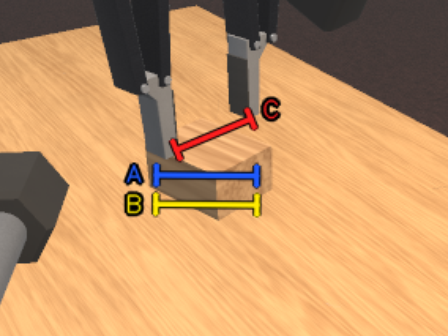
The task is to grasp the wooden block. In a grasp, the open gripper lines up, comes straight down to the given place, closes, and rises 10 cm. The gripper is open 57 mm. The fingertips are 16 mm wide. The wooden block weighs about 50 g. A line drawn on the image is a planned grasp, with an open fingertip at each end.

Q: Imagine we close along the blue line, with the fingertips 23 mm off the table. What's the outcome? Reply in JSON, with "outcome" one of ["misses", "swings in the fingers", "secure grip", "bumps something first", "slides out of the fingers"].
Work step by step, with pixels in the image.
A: Open fingertips: [156, 175] and [256, 175]
Way in: clear.
The fingers overlap it by 7 mm from their tips.
They meet a corner or a slope.
That's too steep for friction to hold.
Answer: {"outcome": "slides out of the fingers"}
